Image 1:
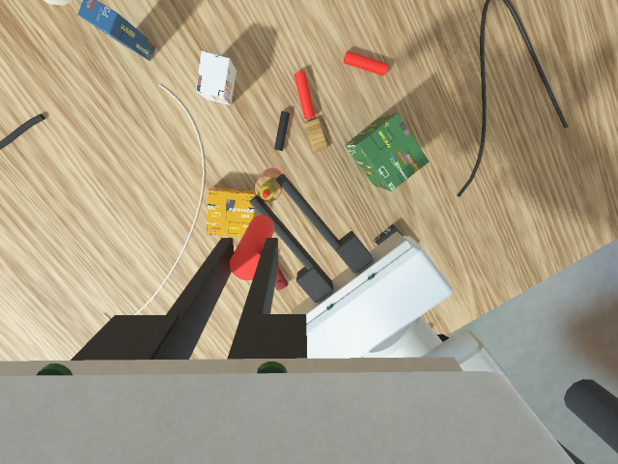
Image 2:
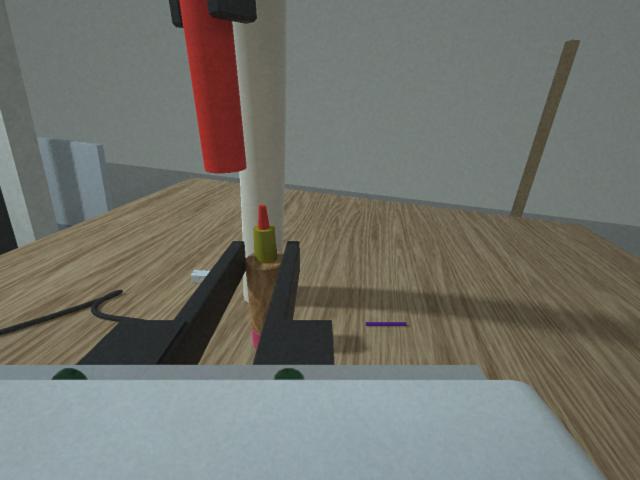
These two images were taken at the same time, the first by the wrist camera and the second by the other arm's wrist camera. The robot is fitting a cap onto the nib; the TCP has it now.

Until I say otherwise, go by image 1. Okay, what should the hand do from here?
Move the cap 0.9 mm right and 13.8 mm toward the top of the picture. Then push it straight on.
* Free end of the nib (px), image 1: (265, 196)
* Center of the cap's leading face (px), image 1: (261, 227)
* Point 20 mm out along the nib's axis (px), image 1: (261, 204)
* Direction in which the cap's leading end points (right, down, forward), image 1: [-0.02, -0.31, 0.95]
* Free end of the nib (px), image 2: (262, 205)
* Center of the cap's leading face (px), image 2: (226, 169)
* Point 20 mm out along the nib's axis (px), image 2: (258, 151)
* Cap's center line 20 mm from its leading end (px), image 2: (218, 104)
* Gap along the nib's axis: 15.9 mm
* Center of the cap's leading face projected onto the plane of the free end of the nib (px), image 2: (231, 214)
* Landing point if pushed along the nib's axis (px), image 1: (264, 219)
